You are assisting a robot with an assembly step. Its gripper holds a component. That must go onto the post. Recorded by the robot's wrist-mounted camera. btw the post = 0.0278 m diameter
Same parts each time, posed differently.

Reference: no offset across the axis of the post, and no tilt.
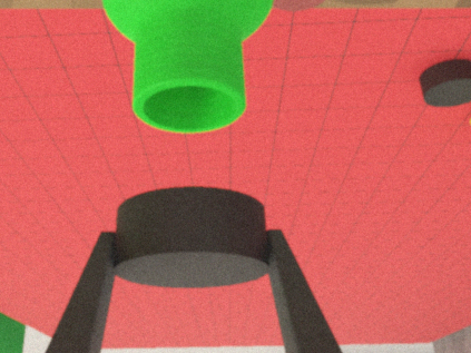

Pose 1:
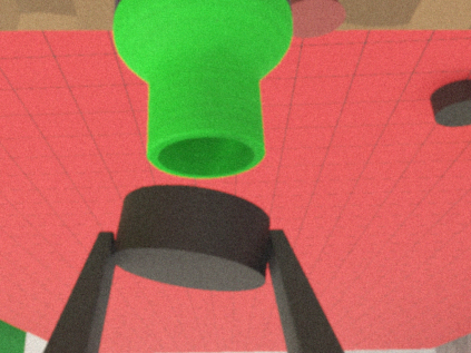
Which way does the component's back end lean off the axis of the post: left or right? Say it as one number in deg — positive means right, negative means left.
-9

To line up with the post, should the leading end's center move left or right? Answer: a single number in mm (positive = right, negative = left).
2.5

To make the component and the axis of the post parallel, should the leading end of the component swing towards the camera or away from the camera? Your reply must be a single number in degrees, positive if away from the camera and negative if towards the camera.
0

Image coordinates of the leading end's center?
(196, 212)

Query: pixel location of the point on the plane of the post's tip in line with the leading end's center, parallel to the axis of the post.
(195, 157)
